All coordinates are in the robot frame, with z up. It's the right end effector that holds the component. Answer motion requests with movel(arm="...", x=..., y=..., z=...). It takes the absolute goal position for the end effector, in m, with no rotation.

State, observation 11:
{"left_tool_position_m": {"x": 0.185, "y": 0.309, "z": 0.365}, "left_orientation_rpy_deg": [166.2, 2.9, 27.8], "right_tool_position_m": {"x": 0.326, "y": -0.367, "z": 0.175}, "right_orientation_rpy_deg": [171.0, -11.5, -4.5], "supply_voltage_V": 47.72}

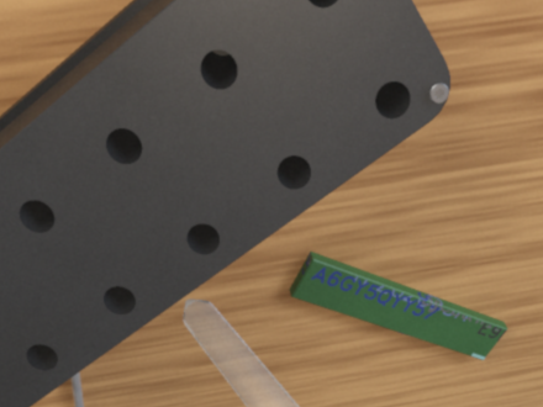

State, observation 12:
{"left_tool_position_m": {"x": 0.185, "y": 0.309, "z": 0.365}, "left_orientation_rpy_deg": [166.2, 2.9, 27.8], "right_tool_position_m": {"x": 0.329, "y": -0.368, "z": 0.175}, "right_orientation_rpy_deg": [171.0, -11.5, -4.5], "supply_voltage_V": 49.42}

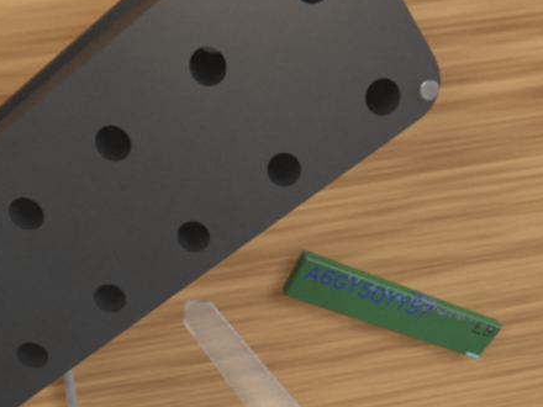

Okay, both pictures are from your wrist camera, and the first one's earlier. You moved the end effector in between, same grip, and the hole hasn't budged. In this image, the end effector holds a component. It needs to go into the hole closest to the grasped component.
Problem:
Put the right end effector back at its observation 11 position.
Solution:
movel(arm="right", x=0.326, y=-0.367, z=0.175)
